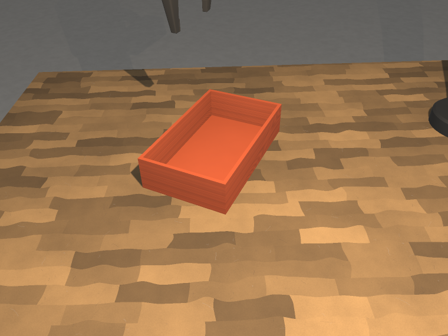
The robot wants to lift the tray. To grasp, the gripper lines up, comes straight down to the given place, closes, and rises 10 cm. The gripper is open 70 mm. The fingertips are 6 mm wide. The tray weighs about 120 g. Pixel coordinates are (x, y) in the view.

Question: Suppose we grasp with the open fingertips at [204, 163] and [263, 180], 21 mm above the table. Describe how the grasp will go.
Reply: It's held firmly, and lifts cleanly.
